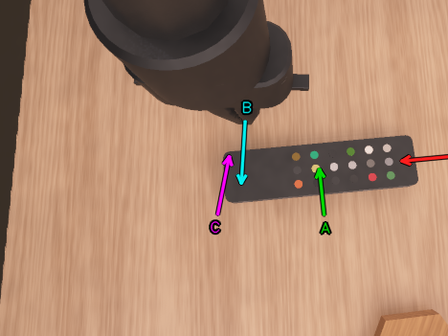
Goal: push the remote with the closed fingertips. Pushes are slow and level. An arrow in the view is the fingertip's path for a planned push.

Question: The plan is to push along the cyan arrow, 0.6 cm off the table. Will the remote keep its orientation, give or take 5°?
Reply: No.

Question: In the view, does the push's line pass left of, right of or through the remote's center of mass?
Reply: Left of it

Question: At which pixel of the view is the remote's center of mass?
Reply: (319, 169)

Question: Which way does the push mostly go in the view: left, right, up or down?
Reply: down
